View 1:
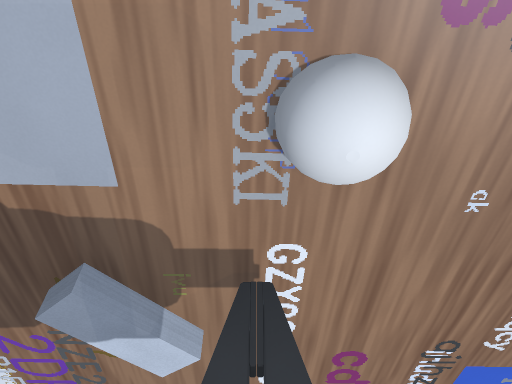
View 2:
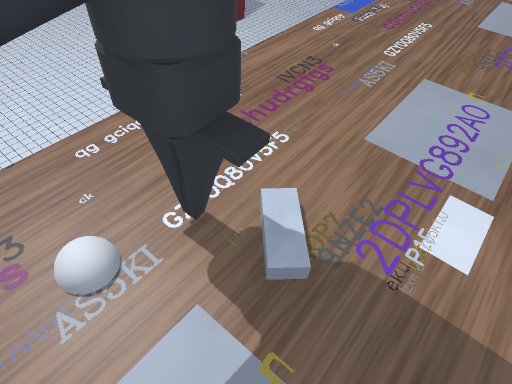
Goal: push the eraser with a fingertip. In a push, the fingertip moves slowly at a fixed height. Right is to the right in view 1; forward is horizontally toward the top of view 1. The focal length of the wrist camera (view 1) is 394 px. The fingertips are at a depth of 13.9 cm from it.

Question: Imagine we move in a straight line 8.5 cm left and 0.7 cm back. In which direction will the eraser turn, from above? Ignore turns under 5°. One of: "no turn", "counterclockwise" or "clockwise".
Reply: counterclockwise
